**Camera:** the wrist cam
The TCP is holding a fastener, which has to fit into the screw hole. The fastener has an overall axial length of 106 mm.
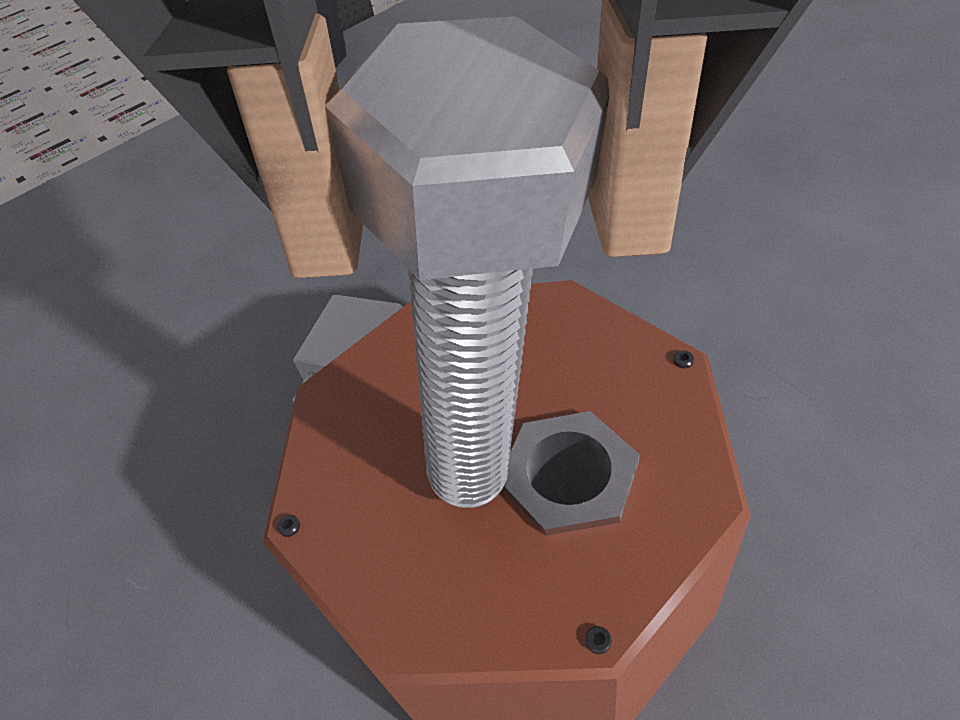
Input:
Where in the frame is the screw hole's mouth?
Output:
(568, 466)
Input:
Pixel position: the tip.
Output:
(467, 472)
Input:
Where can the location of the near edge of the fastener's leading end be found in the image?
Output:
(471, 506)
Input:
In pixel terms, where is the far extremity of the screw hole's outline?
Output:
(560, 432)
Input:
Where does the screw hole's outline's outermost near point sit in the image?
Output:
(577, 504)
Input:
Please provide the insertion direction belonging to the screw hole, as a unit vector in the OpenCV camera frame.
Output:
[0.13, 0.64, 0.76]
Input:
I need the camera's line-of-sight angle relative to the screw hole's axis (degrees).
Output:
31 degrees
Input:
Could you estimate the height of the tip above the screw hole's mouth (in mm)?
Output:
2.7 mm
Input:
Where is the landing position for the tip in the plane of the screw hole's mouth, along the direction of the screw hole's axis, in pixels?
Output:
(468, 477)
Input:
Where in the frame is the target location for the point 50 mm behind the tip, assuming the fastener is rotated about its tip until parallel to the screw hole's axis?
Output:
(428, 337)
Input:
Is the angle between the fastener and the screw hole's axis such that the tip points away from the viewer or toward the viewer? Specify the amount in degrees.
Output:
Away, 6 degrees
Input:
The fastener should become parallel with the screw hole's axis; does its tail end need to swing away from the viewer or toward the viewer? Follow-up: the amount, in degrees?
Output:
Away, 6 degrees
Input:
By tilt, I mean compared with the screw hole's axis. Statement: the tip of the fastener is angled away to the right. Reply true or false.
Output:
false
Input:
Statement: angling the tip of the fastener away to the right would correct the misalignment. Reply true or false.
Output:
true
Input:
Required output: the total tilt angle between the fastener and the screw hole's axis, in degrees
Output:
10 degrees
